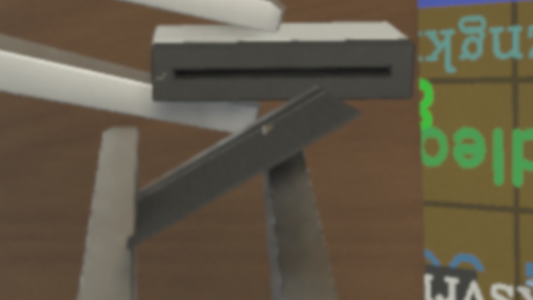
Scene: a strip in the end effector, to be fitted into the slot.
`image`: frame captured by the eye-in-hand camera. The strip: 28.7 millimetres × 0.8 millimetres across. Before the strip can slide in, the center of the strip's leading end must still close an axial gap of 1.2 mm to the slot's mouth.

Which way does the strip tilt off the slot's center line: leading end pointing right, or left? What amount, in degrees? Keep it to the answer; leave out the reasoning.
Left, 1.0°
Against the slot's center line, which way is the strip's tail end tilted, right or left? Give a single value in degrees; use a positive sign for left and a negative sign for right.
-1.0
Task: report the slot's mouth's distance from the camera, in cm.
16.7 cm
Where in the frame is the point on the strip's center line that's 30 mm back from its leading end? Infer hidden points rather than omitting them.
(237, 171)
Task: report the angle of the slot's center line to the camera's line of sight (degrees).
10.1°
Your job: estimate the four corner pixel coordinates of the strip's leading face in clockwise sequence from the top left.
(137, 189), (313, 87), (315, 92), (140, 194)
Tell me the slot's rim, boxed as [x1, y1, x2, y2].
[174, 67, 390, 79]
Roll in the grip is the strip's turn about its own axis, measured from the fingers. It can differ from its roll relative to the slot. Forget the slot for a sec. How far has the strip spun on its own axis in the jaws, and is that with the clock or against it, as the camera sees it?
30.0 degrees against the clock
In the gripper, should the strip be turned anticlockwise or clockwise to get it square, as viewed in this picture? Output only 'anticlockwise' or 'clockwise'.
clockwise
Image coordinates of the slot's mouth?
(281, 73)
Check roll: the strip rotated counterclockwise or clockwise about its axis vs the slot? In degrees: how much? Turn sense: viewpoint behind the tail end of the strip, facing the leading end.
Counterclockwise, 30.0°
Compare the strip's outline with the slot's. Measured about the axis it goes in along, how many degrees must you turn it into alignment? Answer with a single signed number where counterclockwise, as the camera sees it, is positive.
-30.0 degrees
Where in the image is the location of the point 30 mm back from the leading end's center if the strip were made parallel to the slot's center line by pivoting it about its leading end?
(232, 197)
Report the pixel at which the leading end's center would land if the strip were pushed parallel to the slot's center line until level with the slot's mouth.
(225, 139)
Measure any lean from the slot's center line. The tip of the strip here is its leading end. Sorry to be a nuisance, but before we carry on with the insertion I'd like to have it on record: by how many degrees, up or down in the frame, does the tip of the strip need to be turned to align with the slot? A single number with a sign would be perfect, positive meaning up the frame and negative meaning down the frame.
+6.0°
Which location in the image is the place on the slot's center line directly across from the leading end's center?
(282, 74)
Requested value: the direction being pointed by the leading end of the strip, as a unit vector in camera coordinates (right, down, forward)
[0.05, -0.21, 0.98]
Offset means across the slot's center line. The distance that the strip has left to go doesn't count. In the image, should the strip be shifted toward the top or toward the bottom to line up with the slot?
Toward the top
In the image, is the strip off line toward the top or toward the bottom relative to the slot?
Toward the bottom
